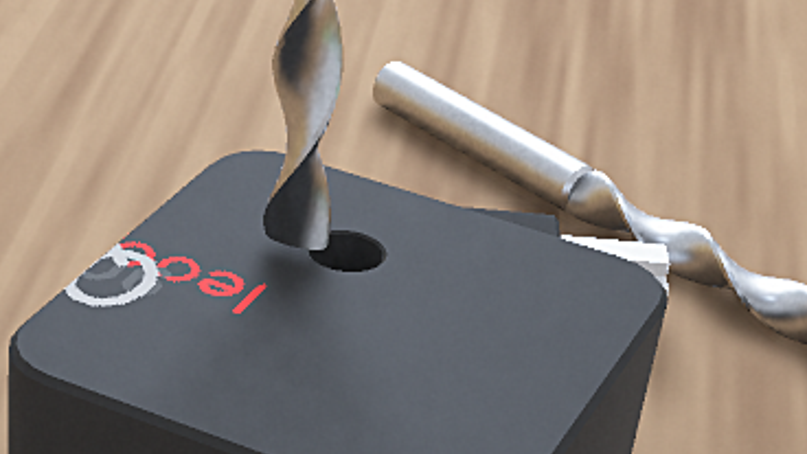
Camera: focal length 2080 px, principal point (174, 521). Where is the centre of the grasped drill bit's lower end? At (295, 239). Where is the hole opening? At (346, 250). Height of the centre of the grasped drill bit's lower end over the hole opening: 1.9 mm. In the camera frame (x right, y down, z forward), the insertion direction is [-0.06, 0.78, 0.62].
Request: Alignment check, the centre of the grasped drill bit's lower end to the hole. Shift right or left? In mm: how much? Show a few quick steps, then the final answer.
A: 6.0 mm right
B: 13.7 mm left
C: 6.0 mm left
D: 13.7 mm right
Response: Leading end at (295, 239), hole at (346, 250)
Gap along the axis ≈ 1.9 mm
Pushed straight in, it lands at (294, 253)
Its miss has a component of 51.5 px left
Scale that way ≈ 8.6 px/mm
Offset = 51.5 / 8.6 = 6.0 mm
Answer: A
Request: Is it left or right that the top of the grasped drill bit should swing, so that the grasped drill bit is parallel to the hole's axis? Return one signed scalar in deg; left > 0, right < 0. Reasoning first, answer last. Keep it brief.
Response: Leading end at (295, 239)
20 mm back along its center line: (306, 80)
If it were straight, that would be at (312, 80)
The difference has a component of 5.8 px left
At about 9.13 px/mm, that's 5.8 / 9.13 = 0.6 mm
Its top leans asin(0.6 / 20) = 2° that way, so its leading end points right
Answer: -2
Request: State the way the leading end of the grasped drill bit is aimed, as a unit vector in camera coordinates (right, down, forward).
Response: [-0.02, 0.79, 0.62]
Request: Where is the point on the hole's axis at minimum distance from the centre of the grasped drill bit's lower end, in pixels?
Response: (348, 237)
